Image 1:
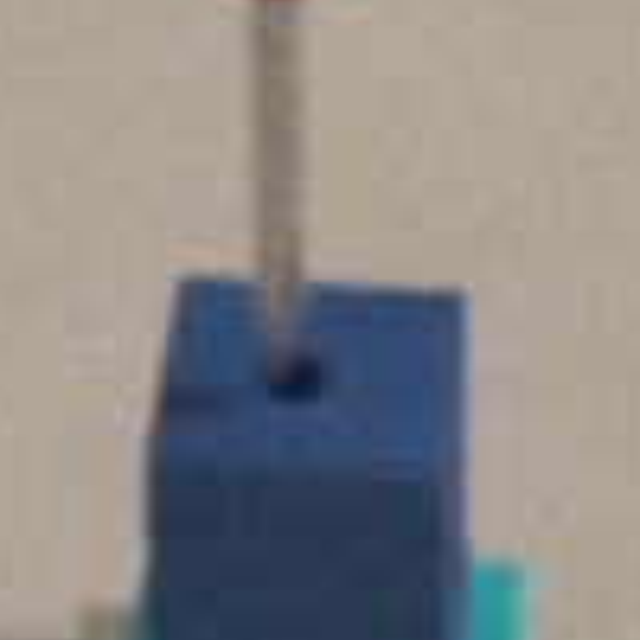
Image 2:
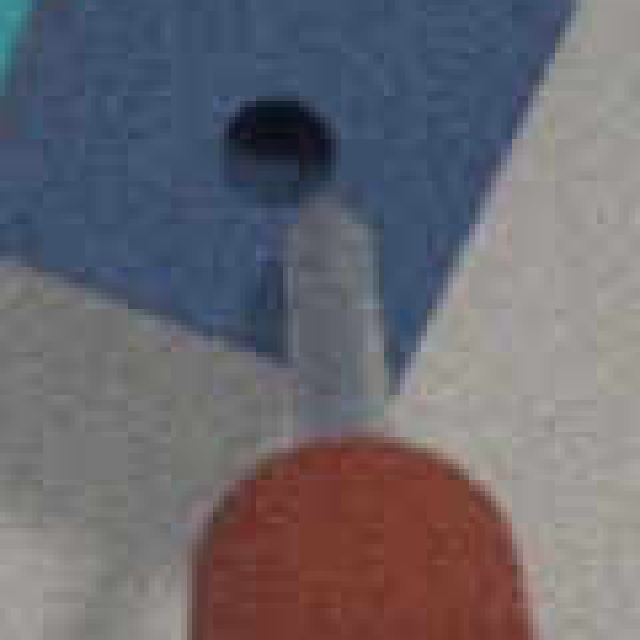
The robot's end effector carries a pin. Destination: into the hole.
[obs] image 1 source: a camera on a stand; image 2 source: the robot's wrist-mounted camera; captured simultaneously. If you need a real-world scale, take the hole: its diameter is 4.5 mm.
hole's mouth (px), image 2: (277, 153)
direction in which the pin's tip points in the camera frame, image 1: [0.03, 0.87, 0.49]
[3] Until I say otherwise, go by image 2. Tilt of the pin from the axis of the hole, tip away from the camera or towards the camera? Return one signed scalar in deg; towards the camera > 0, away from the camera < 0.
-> 0
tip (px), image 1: (280, 373)
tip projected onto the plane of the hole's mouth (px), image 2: (323, 184)
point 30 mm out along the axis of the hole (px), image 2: (265, 483)
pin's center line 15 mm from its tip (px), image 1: (278, 179)
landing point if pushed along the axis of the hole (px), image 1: (281, 400)
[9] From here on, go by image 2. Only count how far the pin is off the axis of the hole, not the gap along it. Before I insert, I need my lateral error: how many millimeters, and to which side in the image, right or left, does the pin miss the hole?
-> 1.8 mm, right
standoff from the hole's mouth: 0.0021 m
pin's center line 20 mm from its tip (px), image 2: (341, 413)
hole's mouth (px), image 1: (292, 378)
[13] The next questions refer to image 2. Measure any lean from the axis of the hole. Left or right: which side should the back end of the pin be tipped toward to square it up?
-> Left
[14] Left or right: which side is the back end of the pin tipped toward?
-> Right
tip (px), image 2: (323, 203)
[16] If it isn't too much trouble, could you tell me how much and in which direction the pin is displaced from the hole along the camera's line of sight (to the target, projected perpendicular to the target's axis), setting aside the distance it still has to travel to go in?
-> 1.2 mm away from the camera
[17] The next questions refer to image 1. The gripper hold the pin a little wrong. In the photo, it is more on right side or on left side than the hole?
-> Left side
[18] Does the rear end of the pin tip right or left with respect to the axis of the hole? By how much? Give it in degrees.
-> 1° right
